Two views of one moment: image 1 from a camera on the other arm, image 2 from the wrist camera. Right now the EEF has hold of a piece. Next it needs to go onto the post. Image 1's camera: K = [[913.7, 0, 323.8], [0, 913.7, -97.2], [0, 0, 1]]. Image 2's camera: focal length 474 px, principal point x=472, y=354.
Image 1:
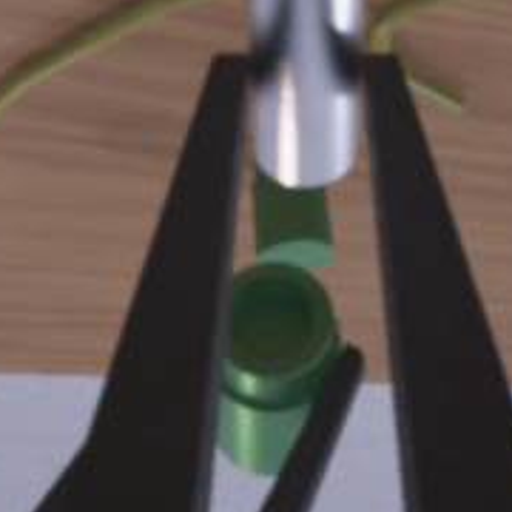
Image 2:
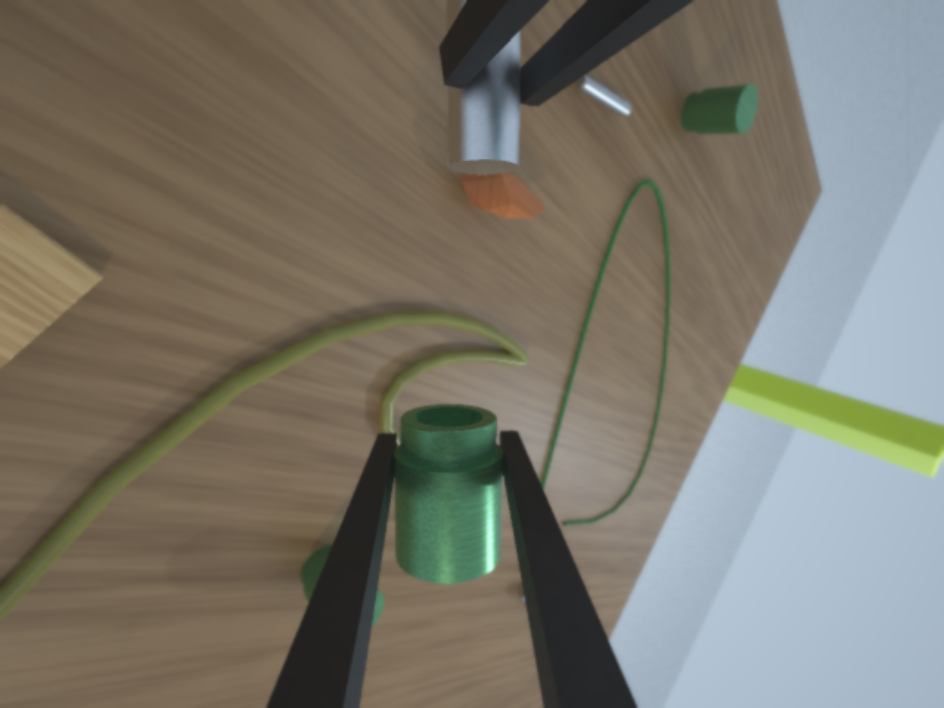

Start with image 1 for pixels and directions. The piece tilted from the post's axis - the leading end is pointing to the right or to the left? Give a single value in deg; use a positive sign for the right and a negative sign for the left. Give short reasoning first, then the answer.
Leading end at x=272, y=316
30 mm back along its center line: x=272, y=393
If it were straight, that would be at x=275, y=392
The difference has a component of 3.3 px to the left
At about 4.73 px/mm, that's 3.3 / 4.73 = 0.7 mm
Its tail end leans asin(0.7 / 30) = 1° that way, so its leading end points to the right
Final answer: +1
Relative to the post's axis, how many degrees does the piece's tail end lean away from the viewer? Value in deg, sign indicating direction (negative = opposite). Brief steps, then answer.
Leading end at x=272, y=316
30 mm back along its center line: x=272, y=393
If it were straight, that would be at x=275, y=392
The difference has a component of 1.2 px toward the viewer
At about 4.83 px/mm, that's 1.2 / 4.83 = 0.2 mm
Its tail end leans asin(0.2 / 30) = 0° that way
Final answer: 0
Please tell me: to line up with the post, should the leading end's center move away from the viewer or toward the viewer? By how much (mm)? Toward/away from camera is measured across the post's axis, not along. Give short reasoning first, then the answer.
Image 1: leading end at x=272, y=316, post at x=305, y=141
Image 2: leading end at x=448, y=416, post at x=483, y=167
Let g be the gap along the axis, d the offset away from image 1's camera, and s the offset to the right in image 1
s ≈ -6.3 mm
In image 1 it looks 32.5 mm out along the axis: 0.63 g - 0.78 d - 0.03 s = 32.5
In image 2 it looks 57.4 mm out along the axis: 0.98 g + 0.15 d + 0.12 s = 57.4
Solving: g = 58.5 mm, d = 5.8 mm
Final answer: Toward, 5.8 mm
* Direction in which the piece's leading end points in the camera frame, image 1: [0.03, -0.81, -0.59]
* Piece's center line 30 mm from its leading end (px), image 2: x=448, y=528
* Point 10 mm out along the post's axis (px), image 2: x=483, y=213
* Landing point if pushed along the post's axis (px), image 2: x=445, y=168
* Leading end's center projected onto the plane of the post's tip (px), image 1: x=263, y=113
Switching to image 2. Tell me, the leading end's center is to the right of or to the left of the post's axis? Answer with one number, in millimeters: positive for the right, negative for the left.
-8.4
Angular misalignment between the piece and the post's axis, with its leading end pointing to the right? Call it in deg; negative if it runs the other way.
+1
